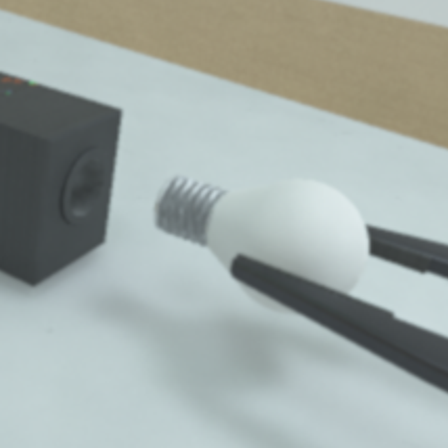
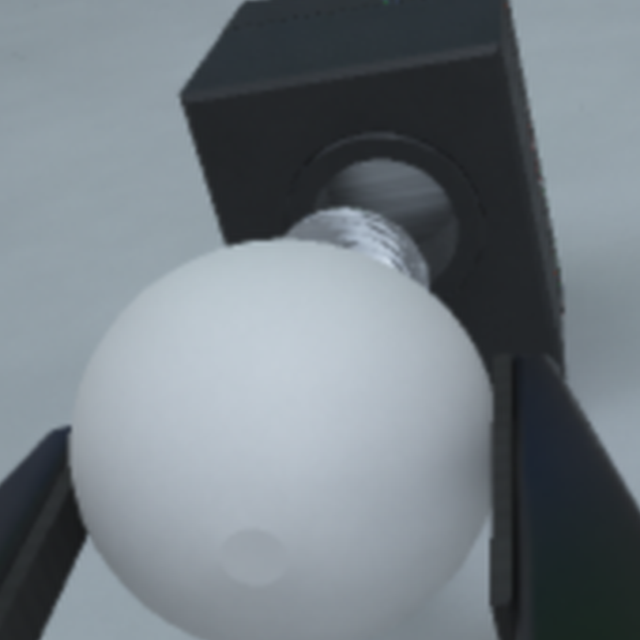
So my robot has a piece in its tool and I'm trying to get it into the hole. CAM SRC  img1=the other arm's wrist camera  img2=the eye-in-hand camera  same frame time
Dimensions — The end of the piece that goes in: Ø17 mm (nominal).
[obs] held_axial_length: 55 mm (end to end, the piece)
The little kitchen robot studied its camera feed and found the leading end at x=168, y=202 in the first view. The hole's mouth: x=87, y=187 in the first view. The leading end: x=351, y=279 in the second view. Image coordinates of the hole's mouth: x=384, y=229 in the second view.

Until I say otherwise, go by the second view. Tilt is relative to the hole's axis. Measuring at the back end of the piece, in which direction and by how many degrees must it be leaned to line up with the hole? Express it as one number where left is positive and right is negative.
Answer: -2°
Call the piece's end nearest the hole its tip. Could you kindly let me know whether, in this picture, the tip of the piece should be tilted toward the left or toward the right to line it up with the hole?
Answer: The tip should be tilted toward the left.
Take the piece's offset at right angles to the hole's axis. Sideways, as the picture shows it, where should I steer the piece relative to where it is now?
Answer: Further right
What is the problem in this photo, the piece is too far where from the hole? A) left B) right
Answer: A
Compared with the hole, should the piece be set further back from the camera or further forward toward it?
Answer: Further back
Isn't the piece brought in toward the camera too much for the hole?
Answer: Yes
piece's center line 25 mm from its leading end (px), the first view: x=249, y=231
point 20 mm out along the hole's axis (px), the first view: x=144, y=209
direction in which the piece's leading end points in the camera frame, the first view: [-0.79, -0.33, 0.52]
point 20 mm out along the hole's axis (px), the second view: x=372, y=293
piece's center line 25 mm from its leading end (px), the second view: x=316, y=381
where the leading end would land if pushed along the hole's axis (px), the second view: x=371, y=193
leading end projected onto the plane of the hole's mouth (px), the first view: x=88, y=173
